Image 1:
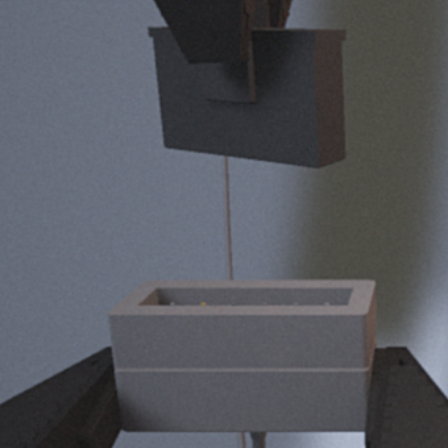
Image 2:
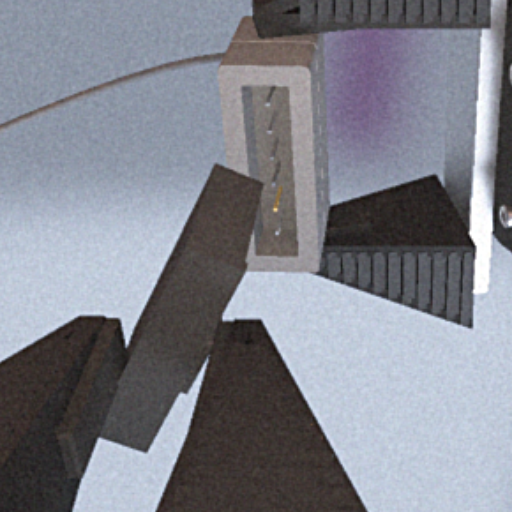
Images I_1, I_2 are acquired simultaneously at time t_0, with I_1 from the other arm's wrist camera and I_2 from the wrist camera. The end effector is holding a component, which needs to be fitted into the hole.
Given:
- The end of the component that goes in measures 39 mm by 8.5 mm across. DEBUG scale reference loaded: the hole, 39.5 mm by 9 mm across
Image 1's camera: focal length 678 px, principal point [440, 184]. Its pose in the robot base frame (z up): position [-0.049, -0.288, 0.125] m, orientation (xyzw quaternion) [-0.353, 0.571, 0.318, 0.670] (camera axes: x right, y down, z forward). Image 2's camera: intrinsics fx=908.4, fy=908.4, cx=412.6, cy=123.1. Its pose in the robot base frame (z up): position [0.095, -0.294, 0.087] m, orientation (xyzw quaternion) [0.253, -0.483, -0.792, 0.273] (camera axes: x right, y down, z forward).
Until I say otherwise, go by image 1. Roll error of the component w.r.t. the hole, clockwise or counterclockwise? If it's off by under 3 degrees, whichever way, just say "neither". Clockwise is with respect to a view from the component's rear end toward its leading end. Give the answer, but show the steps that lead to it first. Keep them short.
Across its leading end, its midline runs from [180, 144] to [332, 164]
Matched to the hole, that would run from [153, 153] to [350, 154]
So it's rolled about 27° clockwise
Answer: clockwise

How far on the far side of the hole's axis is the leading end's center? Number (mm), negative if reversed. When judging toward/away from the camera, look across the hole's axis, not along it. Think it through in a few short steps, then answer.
Image 1: leading end at [251, 153], hole at [249, 296]
Image 2: leading end at [196, 258], hole at [271, 175]
Let g be the gap along the axis, d the offset away from image 1's camera, and s the offset to the right in image 1
s ≈ 2.3 mm
In image 1 it looks 27.8 mm out along the axis: 0.93 g + 0.37 d = 27.8
In image 2 it looks -8.5 mm across the axis (right is positive): -0.84 d - 0.54 s = -8.5
Solving: g = 26.5 mm, d = 8.6 mm
Answer: 8.6

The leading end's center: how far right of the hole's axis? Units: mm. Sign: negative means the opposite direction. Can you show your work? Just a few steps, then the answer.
Leading end at [251, 153], hole at [249, 296]
Gap along the axis ≈ 26.5 mm
Pushed straight in, it lands at [259, 279]
Its miss has a component of 11.8 px right
Scale that way ≈ 5.19 px/mm
Offset = 11.8 / 5.19 = 2.3 mm
Answer: 2.3

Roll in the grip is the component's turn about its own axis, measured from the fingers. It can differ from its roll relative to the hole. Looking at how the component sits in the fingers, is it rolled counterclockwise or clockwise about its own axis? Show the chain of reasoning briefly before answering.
Across its leading end, its midline runs from [180, 144] to [332, 164]
Square in the fingers, that would run from [153, 153] to [350, 154]
So it's rolled about 27° clockwise
Answer: clockwise

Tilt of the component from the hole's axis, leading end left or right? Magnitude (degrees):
0 degrees

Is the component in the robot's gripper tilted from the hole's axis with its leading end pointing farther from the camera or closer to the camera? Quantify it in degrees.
farther, 2 degrees

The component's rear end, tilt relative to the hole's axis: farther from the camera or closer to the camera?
closer
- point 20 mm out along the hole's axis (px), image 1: [242, 196]
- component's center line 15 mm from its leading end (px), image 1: [246, 77]
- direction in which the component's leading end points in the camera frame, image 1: [0.00, 0.97, 0.26]
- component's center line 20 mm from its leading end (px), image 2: [170, 338]
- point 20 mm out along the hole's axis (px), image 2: [254, 235]
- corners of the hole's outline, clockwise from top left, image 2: [240, 85], [288, 86], [298, 256], [255, 256]
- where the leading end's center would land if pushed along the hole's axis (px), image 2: [226, 175]

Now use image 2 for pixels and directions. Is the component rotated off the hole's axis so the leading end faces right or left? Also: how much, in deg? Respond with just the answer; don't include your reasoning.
left, 2 degrees

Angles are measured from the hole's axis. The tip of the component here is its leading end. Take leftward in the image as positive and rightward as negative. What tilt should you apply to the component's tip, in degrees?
-2°

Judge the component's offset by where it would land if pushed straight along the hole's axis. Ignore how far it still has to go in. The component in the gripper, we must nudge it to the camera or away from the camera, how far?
To the camera, 3.1 mm.
